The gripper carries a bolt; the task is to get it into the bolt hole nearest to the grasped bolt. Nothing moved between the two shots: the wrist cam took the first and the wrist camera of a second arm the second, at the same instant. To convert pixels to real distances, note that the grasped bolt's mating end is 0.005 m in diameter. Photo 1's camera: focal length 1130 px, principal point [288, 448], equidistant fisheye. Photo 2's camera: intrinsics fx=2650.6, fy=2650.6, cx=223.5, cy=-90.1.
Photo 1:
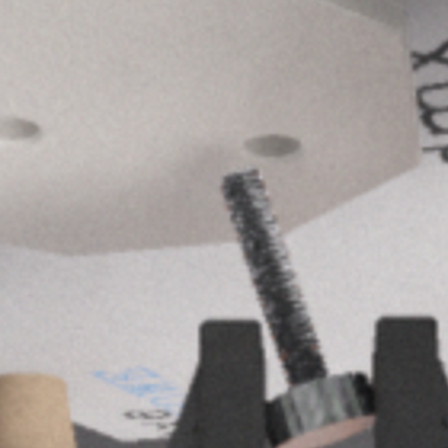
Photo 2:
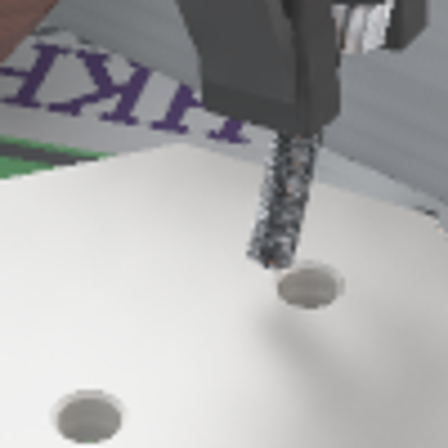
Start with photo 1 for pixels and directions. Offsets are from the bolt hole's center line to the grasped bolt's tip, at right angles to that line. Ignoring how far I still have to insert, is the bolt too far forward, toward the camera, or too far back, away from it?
It's too far forward.

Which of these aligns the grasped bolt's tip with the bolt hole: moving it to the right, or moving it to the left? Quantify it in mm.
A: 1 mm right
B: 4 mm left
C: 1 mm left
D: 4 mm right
D

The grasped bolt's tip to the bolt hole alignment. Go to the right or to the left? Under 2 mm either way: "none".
right

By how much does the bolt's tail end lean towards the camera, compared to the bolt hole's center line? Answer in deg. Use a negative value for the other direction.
-1

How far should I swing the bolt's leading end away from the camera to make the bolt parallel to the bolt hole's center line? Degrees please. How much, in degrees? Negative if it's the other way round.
+1
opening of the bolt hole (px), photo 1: [272, 149]
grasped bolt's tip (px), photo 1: [238, 176]
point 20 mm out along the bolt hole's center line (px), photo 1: [274, 317]
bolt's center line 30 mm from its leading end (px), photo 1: [326, 432]
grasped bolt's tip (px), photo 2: [269, 260]
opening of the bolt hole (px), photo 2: [308, 284]
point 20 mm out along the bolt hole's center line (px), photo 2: [315, 127]
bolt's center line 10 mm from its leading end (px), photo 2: [290, 171]
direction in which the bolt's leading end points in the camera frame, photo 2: [-0.20, 0.93, 0.30]
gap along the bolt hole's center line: 4 mm
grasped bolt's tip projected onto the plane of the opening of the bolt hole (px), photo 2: [268, 294]
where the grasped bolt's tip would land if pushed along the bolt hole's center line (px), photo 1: [239, 140]

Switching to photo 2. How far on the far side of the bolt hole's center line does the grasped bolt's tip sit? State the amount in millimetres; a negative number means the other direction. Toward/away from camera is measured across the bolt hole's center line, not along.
-2

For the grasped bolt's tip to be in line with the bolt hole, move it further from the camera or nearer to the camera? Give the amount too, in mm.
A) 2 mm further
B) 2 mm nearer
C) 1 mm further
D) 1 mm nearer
A
